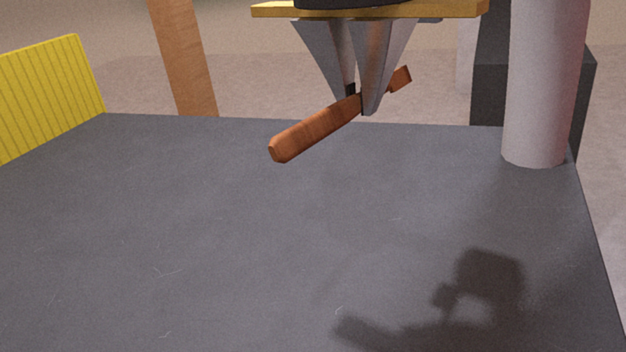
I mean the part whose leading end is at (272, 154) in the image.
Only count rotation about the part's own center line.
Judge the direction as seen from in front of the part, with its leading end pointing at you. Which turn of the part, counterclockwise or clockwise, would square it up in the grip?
Clockwise
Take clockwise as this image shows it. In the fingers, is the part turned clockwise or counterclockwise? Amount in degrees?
Counterclockwise, 23.0°
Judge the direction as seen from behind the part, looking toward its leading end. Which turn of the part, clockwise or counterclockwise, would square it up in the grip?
Counterclockwise
